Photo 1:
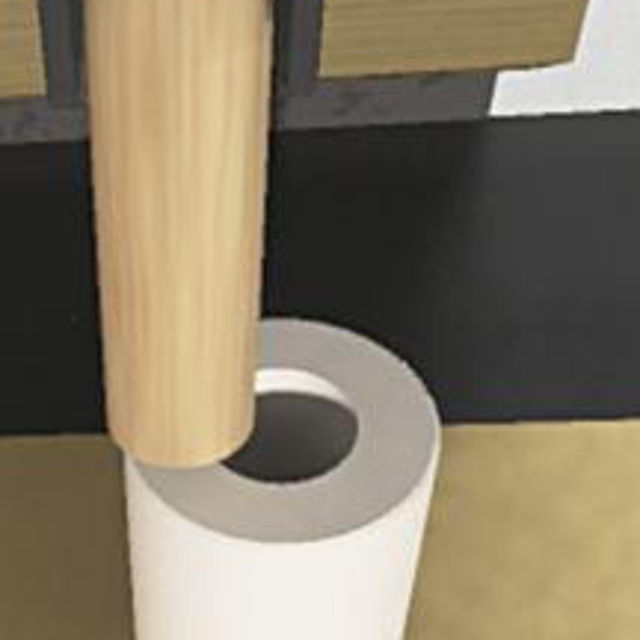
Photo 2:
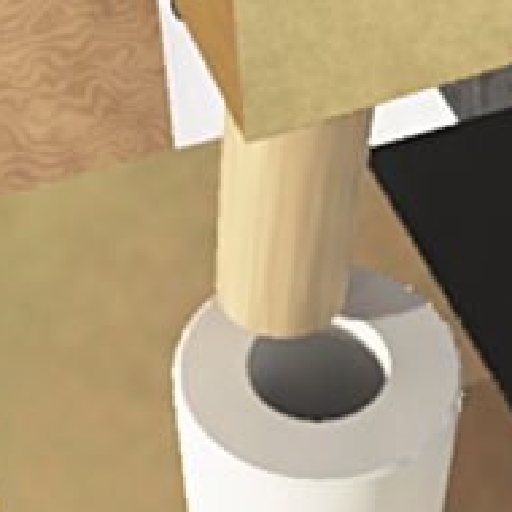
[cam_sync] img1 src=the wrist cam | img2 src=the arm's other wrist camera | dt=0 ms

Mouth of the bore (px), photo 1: (279, 425)
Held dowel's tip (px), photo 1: (180, 429)
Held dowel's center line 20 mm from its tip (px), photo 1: (179, 204)
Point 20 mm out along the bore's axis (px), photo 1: (292, 214)
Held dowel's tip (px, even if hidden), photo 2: (279, 298)
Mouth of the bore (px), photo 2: (317, 364)
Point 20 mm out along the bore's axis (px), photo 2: (321, 180)
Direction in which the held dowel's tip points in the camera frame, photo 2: [0.00, 0.59, 0.81]
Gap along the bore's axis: 0.5 mm
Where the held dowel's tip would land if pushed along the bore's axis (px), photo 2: (279, 302)
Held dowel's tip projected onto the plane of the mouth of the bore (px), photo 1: (180, 433)

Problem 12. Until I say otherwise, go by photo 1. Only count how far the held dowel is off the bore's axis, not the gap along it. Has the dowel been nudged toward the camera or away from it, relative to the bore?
Toward it

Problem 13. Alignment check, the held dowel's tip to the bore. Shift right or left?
Right

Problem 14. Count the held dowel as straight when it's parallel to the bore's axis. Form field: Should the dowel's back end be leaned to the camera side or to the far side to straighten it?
The back end should be leaned 5° to the camera side.

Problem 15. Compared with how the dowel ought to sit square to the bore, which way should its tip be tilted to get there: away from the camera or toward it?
Away from the camera

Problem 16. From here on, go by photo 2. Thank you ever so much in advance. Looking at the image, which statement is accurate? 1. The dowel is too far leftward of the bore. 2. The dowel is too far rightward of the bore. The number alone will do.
1
